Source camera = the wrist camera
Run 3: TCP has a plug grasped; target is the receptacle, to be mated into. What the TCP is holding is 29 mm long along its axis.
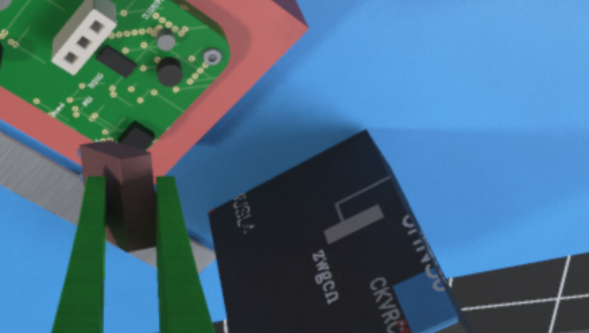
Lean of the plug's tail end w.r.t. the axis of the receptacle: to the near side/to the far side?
Near side

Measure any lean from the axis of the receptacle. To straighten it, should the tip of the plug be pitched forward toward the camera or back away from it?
The tip should be pitched forward toward the camera.

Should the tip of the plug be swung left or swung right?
It should be swung right.

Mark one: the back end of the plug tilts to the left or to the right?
right

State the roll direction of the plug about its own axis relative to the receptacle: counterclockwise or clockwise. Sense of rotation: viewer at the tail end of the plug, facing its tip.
Counterclockwise

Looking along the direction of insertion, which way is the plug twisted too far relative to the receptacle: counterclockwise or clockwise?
counterclockwise

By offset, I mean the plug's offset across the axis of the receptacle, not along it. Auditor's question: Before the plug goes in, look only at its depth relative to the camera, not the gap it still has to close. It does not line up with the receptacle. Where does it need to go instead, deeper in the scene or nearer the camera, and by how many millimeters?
Nearer the camera, 11 mm

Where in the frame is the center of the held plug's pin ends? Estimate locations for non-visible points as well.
(83, 177)

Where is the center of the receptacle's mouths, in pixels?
(83, 42)

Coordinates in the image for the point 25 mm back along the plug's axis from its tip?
(130, 198)

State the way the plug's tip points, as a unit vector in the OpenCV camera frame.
[-0.37, -0.07, 0.93]

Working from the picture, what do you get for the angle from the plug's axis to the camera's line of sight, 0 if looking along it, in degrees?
21°

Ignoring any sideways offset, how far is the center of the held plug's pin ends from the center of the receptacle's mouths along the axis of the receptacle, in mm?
36 mm

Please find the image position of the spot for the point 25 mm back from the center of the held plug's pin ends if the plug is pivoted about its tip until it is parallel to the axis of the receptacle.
(82, 266)

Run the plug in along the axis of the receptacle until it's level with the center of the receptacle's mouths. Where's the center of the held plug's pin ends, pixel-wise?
(84, 82)

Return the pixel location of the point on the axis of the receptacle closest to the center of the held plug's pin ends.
(82, 133)
